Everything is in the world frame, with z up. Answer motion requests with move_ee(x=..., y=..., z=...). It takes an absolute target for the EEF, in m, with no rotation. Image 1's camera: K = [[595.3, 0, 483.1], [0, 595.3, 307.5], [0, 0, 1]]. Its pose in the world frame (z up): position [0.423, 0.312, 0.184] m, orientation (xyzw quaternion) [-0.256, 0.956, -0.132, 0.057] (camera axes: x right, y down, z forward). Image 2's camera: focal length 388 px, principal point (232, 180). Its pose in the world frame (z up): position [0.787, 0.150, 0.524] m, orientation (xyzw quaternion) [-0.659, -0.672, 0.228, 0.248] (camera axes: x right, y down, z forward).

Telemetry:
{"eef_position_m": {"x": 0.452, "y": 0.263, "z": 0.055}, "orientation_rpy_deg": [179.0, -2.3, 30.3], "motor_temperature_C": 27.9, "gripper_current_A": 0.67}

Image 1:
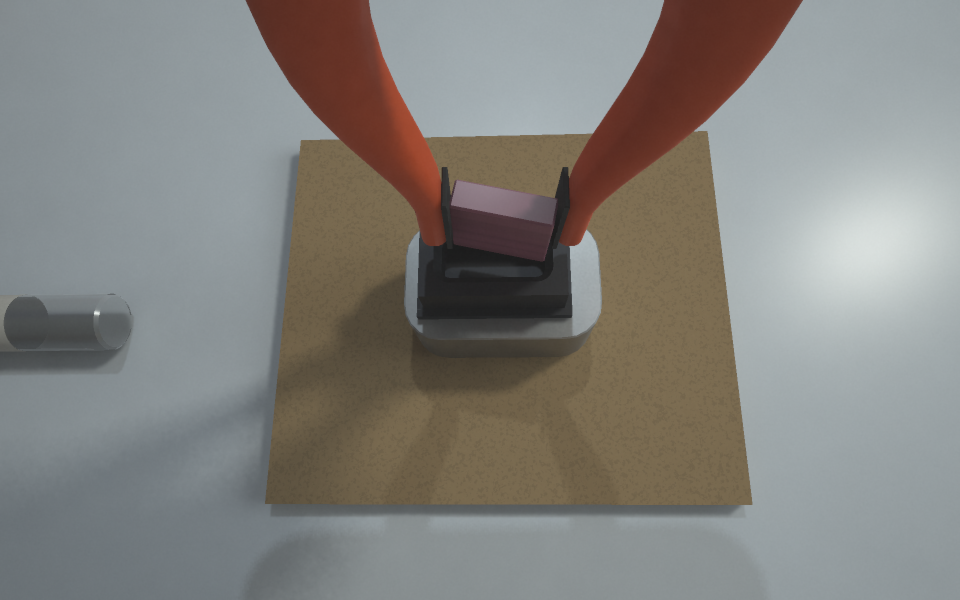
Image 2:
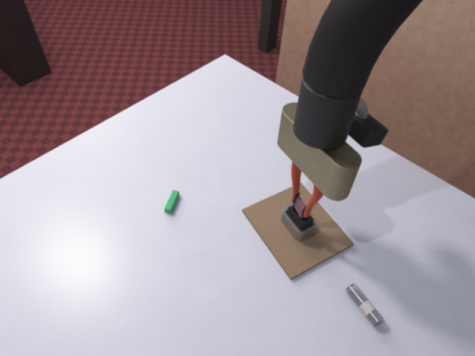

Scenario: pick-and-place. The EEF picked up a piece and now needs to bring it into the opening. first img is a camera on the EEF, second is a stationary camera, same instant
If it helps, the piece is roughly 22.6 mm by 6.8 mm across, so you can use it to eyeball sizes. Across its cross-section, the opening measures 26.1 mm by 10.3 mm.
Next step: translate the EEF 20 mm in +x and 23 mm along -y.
move_ee(x=0.472, y=0.240, z=0.055)
